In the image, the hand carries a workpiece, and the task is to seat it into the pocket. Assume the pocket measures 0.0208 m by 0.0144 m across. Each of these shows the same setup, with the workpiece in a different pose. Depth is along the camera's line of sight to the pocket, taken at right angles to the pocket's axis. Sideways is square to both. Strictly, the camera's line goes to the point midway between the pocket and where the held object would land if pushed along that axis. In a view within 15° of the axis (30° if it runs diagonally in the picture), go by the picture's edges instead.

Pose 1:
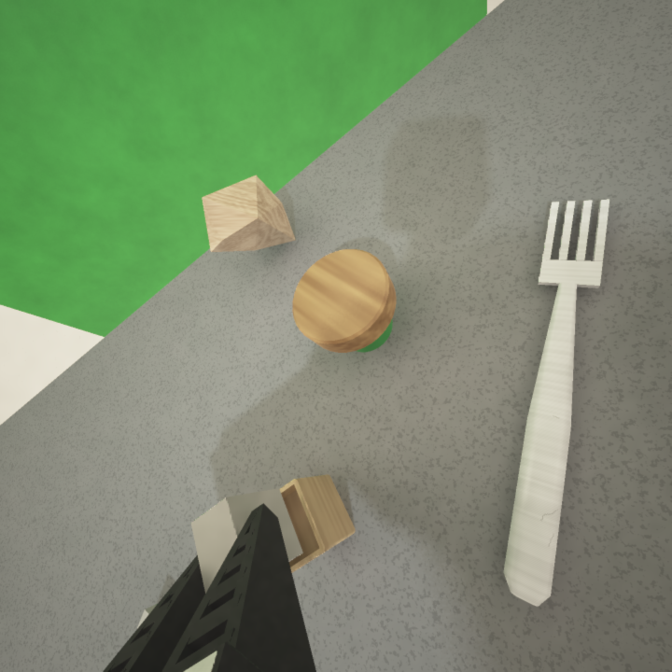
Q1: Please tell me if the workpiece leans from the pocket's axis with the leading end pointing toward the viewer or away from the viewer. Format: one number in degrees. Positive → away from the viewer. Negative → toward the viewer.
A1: 0

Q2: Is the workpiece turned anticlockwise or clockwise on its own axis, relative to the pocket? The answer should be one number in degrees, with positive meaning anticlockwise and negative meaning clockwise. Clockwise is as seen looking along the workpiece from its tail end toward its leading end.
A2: 0

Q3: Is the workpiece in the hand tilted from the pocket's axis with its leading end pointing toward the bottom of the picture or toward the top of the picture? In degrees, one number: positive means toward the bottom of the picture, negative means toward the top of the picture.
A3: 0

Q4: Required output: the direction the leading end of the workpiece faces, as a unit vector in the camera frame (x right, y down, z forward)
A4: [0.41, 0.34, 0.85]

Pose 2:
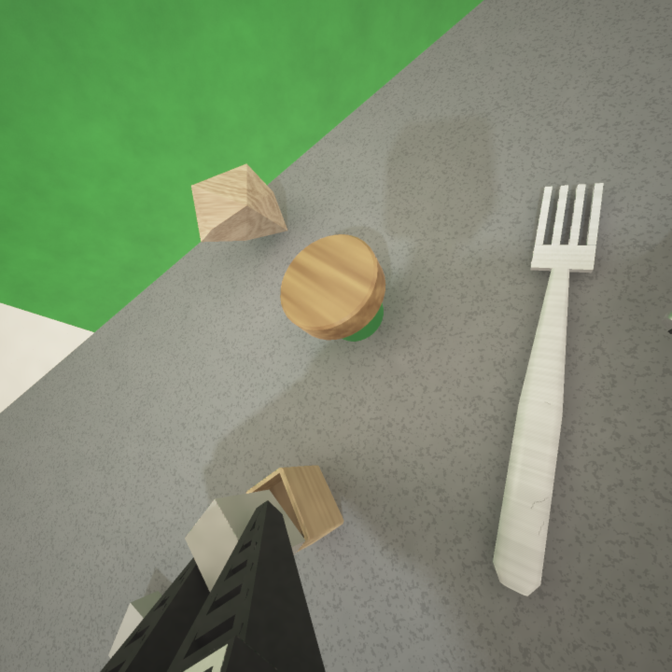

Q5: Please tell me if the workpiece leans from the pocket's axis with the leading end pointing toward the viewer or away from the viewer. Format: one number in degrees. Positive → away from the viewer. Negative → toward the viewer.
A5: 0

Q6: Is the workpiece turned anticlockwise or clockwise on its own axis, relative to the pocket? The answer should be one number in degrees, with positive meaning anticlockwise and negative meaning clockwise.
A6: +17

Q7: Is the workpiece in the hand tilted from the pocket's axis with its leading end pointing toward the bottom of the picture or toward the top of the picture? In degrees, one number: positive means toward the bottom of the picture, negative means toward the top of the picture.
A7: 0

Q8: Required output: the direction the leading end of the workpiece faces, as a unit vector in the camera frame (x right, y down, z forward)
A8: [0.41, 0.34, 0.85]

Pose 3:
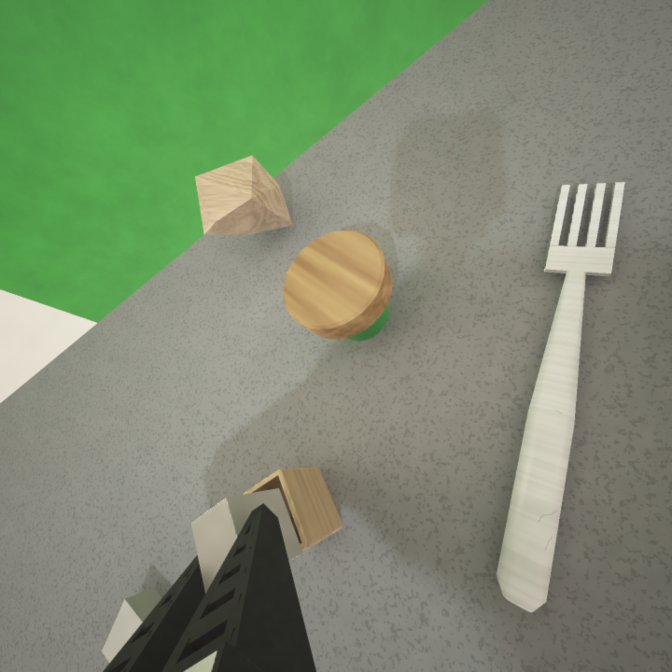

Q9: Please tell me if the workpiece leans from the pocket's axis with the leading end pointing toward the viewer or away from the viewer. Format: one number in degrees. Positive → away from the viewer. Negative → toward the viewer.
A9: 0

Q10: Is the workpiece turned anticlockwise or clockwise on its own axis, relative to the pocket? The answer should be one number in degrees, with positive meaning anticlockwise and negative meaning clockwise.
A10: +2

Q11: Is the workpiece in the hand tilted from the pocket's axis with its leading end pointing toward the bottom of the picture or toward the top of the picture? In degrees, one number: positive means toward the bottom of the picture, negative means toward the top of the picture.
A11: 0

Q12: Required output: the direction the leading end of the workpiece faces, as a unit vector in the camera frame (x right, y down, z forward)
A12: [0.41, 0.34, 0.85]

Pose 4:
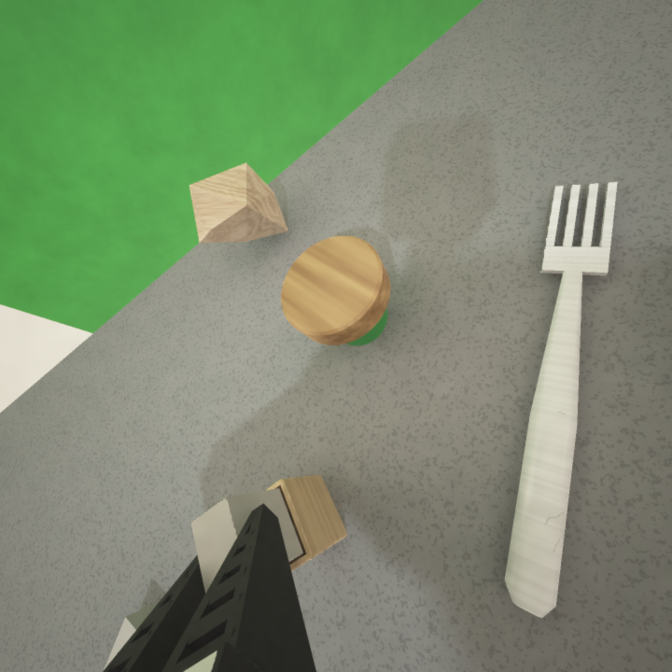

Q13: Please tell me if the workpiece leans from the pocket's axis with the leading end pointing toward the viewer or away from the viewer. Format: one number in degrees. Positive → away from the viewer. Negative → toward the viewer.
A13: 0

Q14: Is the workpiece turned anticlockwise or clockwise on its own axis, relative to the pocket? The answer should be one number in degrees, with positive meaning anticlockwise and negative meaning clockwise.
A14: 0

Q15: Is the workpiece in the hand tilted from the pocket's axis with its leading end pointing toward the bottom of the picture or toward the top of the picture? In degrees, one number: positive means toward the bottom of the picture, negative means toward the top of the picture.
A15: 0

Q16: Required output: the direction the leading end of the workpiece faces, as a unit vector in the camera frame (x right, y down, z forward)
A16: [0.41, 0.34, 0.85]

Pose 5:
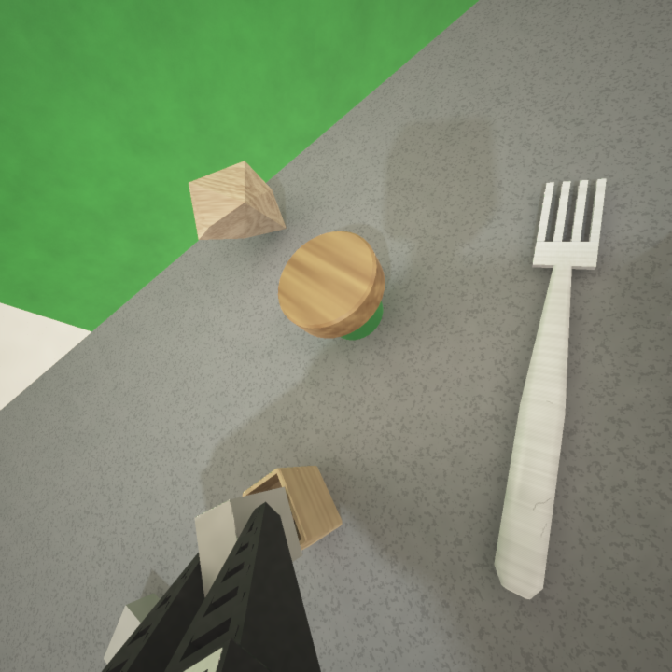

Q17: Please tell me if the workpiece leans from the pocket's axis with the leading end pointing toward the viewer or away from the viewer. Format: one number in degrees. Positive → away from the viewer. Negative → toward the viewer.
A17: -2

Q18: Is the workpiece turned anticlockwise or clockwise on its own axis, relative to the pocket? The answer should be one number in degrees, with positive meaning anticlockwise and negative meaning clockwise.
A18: -8

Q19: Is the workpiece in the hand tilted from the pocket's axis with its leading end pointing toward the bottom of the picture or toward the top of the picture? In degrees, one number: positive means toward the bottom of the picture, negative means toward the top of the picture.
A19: -2

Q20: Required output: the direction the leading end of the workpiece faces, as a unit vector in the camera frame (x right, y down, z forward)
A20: [0.43, 0.30, 0.85]

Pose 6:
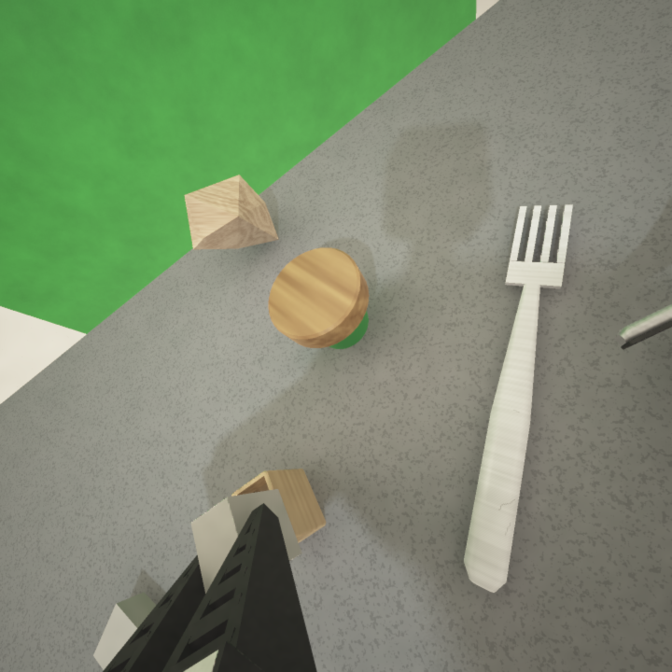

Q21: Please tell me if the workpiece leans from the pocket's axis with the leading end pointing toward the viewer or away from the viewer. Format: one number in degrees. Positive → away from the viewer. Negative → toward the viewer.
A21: 0

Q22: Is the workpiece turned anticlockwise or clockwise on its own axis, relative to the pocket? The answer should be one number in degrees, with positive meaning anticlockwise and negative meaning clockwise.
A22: 0

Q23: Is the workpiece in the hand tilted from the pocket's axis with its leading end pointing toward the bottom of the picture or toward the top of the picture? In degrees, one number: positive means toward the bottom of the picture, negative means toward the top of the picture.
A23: 0

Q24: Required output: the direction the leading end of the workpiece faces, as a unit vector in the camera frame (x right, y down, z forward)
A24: [0.39, 0.35, 0.85]

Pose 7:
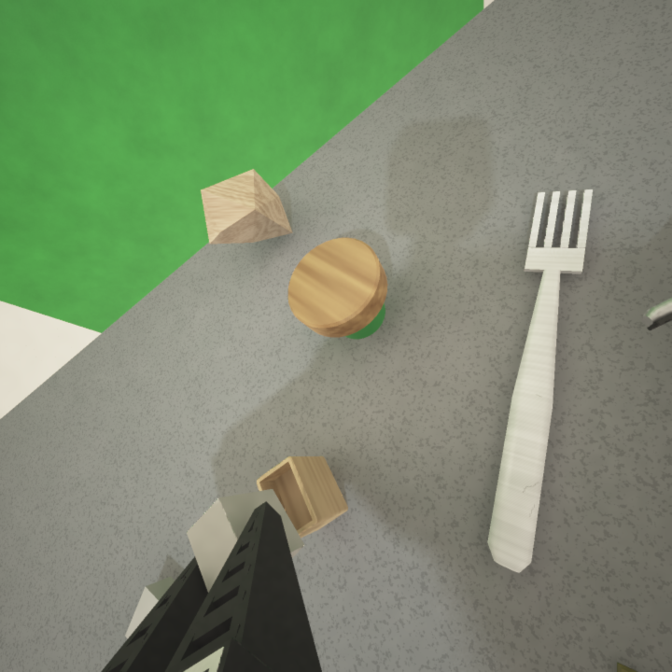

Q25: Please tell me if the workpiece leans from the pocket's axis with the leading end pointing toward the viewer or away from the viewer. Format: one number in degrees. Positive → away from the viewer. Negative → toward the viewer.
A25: 0

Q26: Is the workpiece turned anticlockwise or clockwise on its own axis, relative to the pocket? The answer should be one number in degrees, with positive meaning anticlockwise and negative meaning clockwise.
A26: +11

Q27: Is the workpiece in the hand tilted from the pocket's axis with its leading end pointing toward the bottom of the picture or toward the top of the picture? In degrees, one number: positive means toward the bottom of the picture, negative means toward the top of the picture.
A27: 0

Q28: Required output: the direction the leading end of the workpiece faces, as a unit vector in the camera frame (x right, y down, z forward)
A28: [0.41, 0.34, 0.85]

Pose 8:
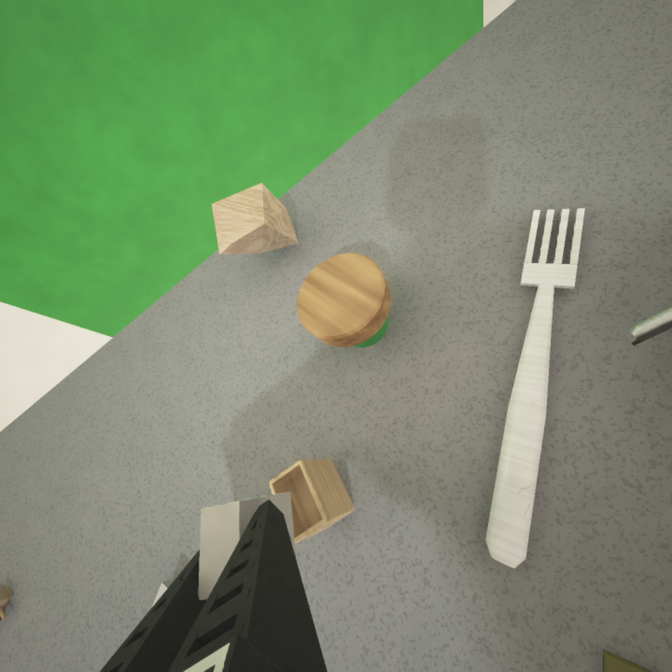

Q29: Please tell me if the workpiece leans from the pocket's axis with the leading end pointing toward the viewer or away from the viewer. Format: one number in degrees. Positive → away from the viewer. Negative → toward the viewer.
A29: 0

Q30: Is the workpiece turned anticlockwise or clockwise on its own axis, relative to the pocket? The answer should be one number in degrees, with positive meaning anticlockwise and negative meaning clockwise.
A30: -21

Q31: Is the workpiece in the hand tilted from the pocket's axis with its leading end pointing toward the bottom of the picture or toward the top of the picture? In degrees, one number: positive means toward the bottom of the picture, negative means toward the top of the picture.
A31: 0

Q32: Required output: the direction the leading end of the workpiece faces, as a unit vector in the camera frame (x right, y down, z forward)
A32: [0.41, 0.34, 0.85]
